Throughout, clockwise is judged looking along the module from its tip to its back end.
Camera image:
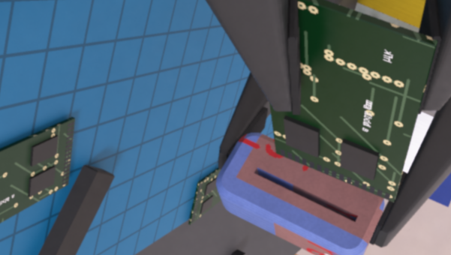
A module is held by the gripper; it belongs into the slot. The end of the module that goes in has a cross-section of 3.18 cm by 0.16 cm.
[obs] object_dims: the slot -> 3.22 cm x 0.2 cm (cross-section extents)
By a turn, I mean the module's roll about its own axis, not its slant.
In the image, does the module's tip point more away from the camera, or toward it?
away
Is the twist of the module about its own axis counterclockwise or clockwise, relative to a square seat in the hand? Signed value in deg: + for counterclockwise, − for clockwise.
25
